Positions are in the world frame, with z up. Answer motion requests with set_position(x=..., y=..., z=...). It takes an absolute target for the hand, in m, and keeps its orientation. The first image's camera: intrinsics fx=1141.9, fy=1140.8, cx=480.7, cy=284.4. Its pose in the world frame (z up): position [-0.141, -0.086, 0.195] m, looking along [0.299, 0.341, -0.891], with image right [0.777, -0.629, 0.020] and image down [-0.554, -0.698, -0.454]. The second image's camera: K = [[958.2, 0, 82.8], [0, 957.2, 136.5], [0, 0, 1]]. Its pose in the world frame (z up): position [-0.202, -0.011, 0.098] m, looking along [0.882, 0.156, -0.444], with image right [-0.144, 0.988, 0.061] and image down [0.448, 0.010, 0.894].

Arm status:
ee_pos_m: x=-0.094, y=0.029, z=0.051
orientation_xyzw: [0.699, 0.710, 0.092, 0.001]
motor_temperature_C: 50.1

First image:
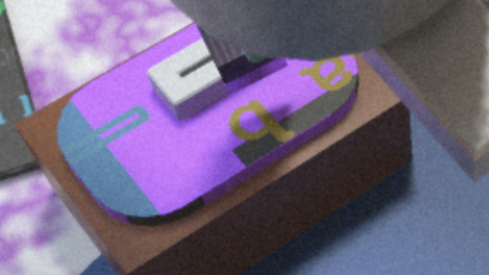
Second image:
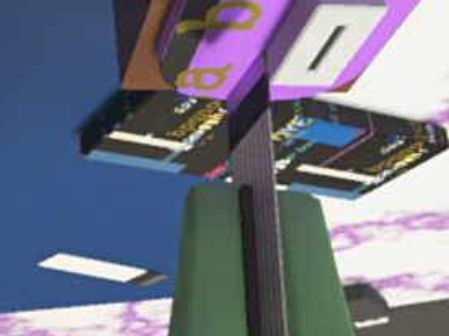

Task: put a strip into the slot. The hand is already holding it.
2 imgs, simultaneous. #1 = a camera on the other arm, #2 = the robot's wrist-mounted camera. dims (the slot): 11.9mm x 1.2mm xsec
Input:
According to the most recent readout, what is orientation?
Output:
[0.699, 0.710, 0.092, 0.001]
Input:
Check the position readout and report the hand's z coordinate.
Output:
0.051 m
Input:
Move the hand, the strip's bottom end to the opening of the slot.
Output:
set_position(x=-0.098, y=0.040, z=0.049)
